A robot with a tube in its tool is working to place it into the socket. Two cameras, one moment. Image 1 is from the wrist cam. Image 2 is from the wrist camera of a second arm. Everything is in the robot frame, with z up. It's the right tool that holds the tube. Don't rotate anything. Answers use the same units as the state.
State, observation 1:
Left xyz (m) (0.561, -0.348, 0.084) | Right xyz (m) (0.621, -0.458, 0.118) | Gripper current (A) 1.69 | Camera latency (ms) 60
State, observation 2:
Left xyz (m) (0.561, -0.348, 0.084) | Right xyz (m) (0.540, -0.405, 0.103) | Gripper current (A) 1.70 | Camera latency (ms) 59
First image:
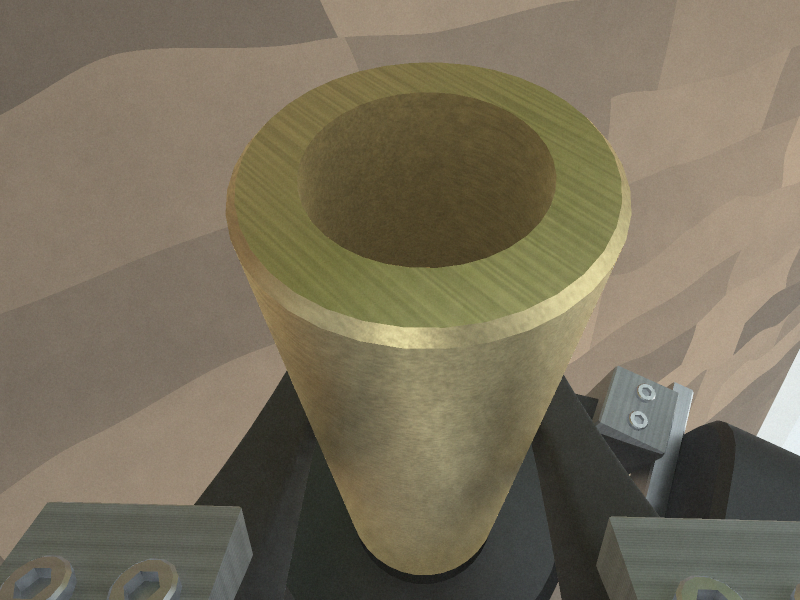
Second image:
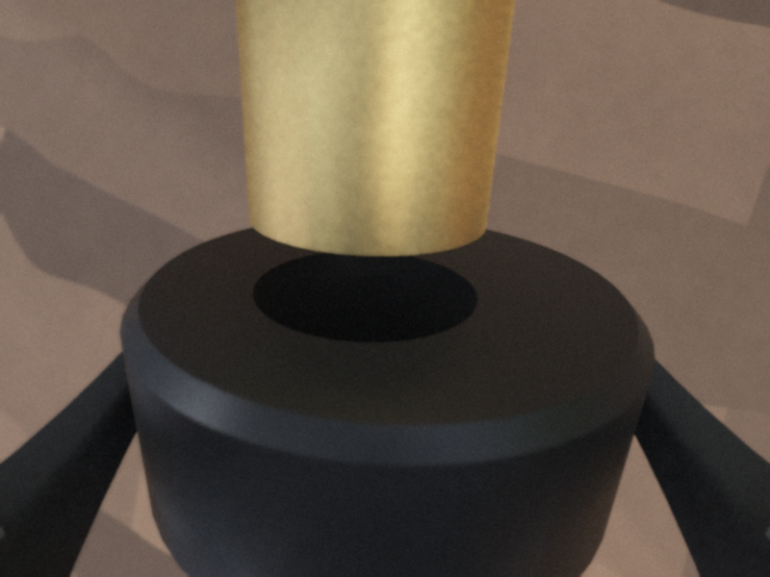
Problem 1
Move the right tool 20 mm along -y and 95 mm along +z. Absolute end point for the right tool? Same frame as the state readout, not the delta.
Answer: (0.540, -0.425, 0.198)
